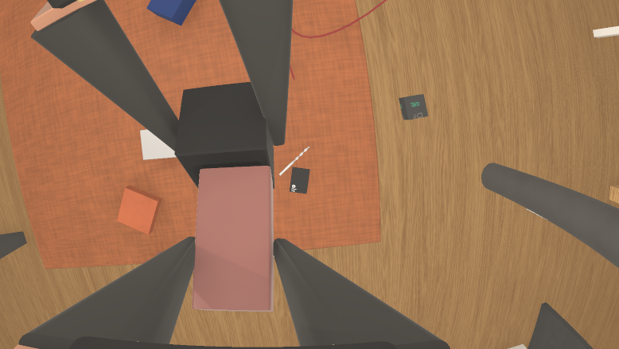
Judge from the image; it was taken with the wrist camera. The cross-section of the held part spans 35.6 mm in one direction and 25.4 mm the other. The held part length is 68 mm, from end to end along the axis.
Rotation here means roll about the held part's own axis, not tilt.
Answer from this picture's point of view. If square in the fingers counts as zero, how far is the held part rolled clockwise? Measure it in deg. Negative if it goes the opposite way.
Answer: -9.5
